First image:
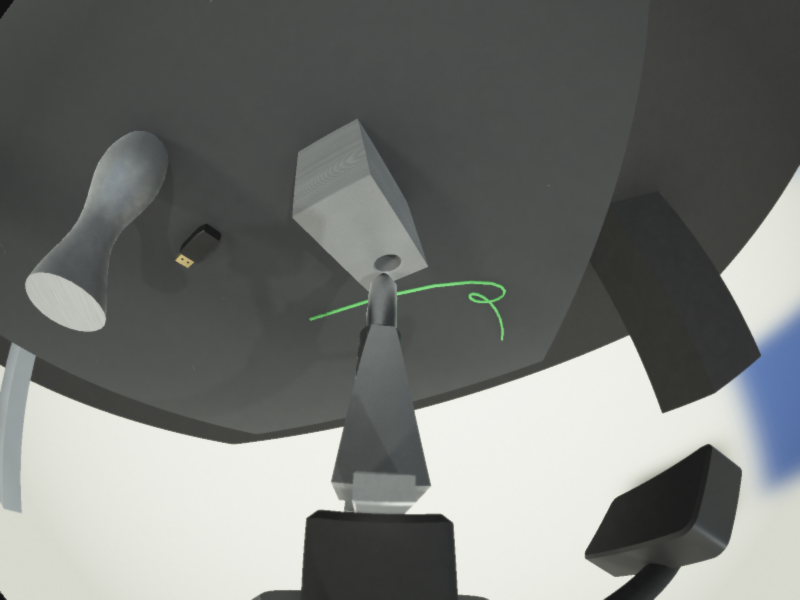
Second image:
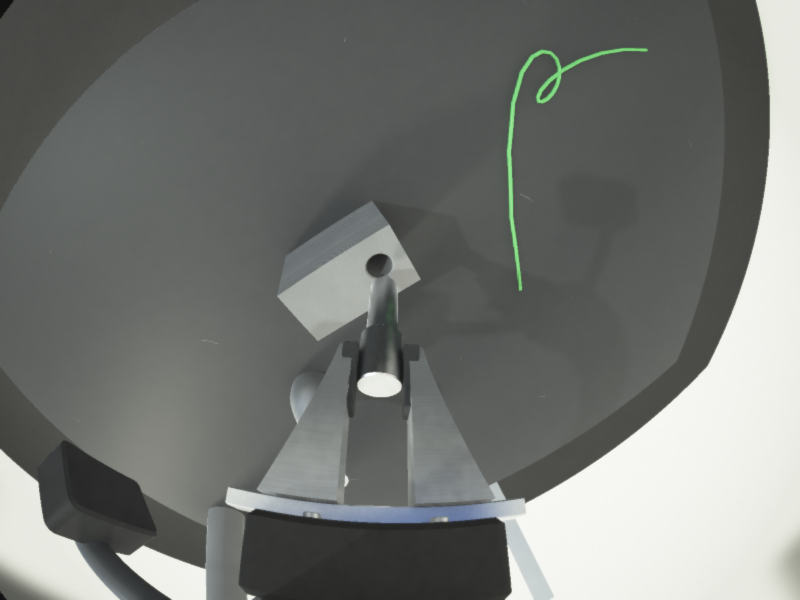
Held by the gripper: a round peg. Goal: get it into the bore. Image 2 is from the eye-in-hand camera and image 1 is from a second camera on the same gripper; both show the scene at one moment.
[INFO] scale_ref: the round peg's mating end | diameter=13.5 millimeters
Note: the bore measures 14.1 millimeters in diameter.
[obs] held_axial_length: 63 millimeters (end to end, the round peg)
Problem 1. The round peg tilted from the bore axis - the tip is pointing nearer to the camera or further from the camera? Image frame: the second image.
nearer
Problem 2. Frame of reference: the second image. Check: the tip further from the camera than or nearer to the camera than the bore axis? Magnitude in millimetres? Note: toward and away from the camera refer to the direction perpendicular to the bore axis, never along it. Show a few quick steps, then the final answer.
The second image: tip at (384, 278), bore at (379, 266)
The first image: tip at (383, 277), bore at (388, 264)
Let g be the gap along the axis, d the offset away from the second image's camera, and s the offset to the right in the second image
s ≈ 0.0 mm
In the second image it looks 6.4 mm out along the axis: 0.45 g + 0.89 d = 6.4
In the first image it looks 5.9 mm out along the axis: 0.78 g + 0.1 d + 0.62 s = 5.9
Solving: g = 7.1 mm, d = 3.6 mm
Answer: further, 3.6 mm
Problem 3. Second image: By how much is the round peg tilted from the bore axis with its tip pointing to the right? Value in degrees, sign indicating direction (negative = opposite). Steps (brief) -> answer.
Tip at (384, 278)
50 mm back along its center line: (380, 358)
If it were straight, that would be at (411, 337)
The difference has a component of 37.3 px to the left
At about 2.59 px/mm, that's 37.3 / 2.59 = 14.4 mm
Its tail end leans asin(14.4 / 50) = 17° that way, so its tip points to the right
Answer: 17
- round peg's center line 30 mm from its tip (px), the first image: (381, 320)
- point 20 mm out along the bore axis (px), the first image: (395, 296)
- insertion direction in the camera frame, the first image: [-0.21, -0.84, 0.51]
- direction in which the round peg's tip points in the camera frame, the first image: [-0.02, -0.70, 0.72]
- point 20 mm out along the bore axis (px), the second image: (387, 284)
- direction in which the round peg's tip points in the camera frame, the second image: [-0.02, -0.70, 0.72]
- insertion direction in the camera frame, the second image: [-0.26, -0.52, 0.82]
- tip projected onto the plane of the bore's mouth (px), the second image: (382, 272)
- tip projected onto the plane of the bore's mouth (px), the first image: (381, 266)
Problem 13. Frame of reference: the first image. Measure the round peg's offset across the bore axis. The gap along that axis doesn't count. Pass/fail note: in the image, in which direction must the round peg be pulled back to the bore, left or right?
Right
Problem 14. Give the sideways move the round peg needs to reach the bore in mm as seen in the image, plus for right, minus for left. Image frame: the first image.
+3.5 mm
